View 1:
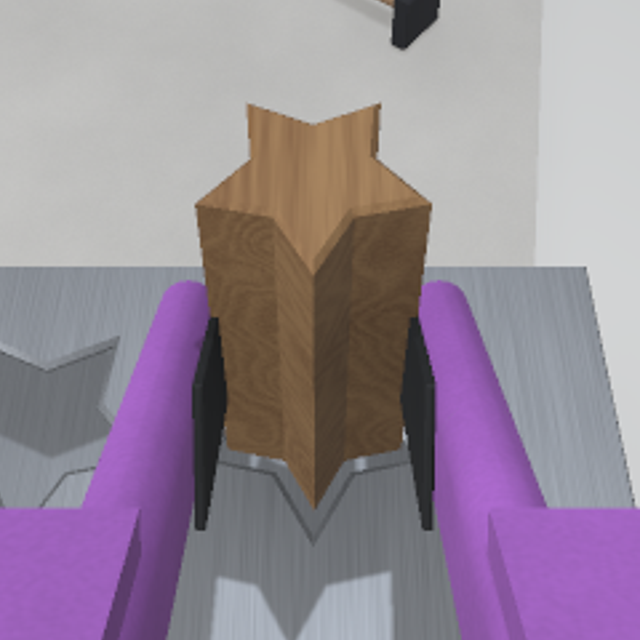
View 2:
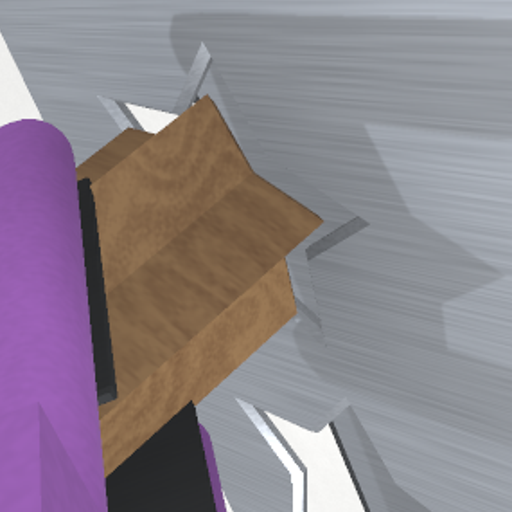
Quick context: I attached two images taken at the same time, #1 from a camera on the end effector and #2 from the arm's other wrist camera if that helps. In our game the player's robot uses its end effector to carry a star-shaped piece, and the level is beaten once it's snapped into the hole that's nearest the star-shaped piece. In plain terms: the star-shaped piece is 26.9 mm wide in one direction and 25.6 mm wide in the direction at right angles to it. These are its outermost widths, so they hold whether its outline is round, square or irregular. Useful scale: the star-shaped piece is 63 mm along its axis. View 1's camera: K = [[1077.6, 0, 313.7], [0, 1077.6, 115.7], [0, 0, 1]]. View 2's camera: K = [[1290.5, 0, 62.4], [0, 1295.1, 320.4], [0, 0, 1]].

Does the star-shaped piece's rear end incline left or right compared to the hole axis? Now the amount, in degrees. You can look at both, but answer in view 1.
0°
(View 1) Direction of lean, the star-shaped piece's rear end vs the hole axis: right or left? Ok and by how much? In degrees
0°
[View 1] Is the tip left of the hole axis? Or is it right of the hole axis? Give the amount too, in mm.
0.2 mm right
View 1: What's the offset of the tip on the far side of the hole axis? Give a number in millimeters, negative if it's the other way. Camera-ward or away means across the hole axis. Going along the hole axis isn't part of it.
-0.6
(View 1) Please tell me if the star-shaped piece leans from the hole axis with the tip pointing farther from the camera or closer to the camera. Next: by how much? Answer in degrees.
0°
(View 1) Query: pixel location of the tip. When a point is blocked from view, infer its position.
(314, 425)
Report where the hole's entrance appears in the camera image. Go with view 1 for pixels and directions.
(313, 422)
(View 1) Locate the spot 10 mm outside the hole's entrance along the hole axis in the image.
(313, 391)
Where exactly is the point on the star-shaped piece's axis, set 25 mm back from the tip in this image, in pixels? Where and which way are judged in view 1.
(314, 343)
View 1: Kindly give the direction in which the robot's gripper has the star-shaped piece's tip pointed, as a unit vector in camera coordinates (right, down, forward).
[0.00, 0.68, 0.73]
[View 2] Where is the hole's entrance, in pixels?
(228, 198)
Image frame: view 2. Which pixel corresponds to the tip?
(230, 199)
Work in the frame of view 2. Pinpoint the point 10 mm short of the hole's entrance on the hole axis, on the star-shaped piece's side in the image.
(162, 254)
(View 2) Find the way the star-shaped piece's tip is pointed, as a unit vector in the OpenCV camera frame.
[0.72, -0.60, 0.36]
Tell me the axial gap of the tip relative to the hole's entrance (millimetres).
0.2
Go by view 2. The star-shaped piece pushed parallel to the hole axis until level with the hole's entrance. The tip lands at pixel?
(231, 198)
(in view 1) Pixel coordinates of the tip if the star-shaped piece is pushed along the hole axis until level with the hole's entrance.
(314, 426)
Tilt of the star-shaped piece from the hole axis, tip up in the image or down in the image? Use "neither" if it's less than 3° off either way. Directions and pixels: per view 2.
neither
